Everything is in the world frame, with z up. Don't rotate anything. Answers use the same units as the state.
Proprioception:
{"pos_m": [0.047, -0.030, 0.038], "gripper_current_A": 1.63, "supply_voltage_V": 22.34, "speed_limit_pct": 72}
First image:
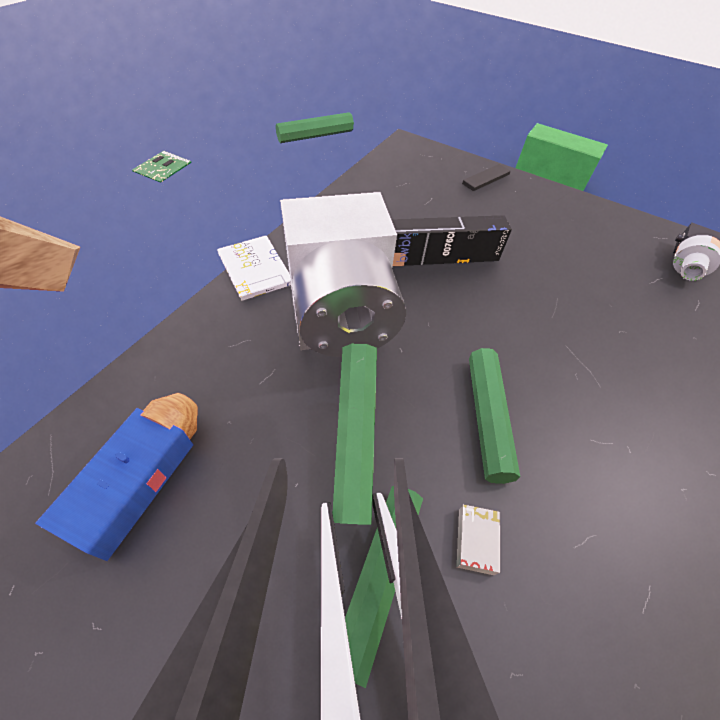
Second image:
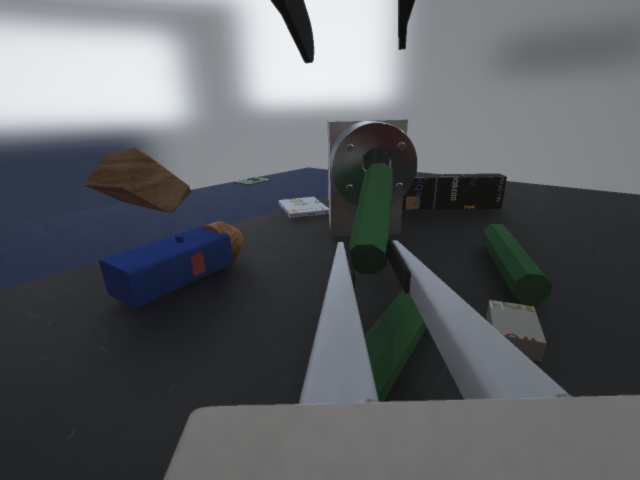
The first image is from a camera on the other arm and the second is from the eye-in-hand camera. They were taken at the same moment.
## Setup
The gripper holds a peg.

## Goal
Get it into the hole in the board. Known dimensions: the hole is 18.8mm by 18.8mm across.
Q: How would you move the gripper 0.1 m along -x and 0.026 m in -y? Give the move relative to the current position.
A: [-0.100, -0.026, 0.000]
